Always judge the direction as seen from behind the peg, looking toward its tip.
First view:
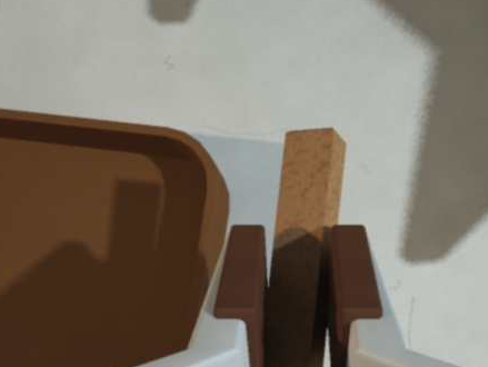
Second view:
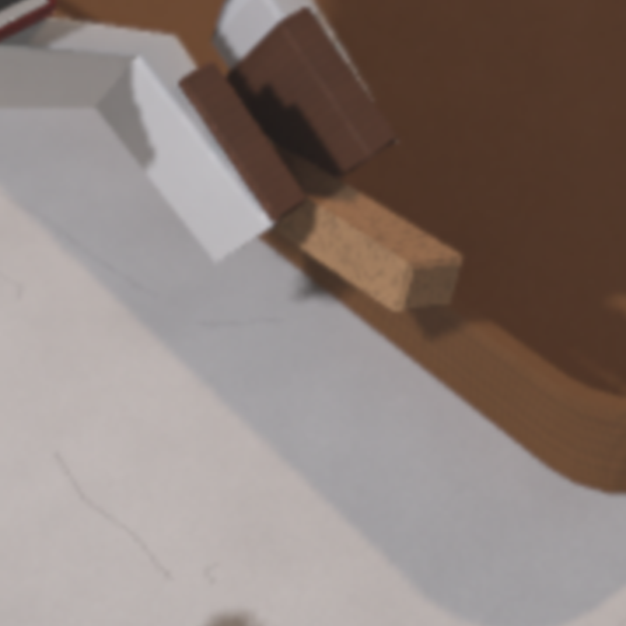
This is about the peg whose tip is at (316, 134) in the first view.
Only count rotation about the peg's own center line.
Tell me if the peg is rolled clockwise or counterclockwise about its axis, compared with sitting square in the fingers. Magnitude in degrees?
Counterclockwise, 25°
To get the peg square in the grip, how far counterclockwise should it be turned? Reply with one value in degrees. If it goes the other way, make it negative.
-25
